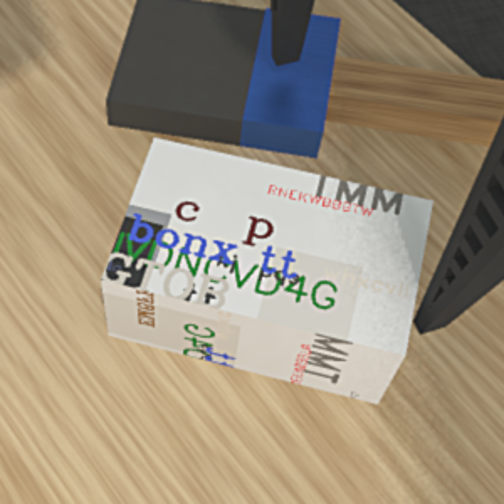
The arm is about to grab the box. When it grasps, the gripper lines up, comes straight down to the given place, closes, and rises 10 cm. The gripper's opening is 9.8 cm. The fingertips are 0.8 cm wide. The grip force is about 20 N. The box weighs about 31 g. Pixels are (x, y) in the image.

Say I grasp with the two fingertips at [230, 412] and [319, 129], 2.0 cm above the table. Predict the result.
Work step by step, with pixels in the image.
Way in: clear.
The fingers overlap it by 1.2 cm from their tips.
Width at the pads: 4.9 cm
Once gripped, the pads press on it head-on.
Weight: about 31 g
Center of mass: [265, 270], 0.3 cm horizontally from the middle of where it's gripped
The pads can hold that.
Answer: It's held firmly, and lifts cleanly.
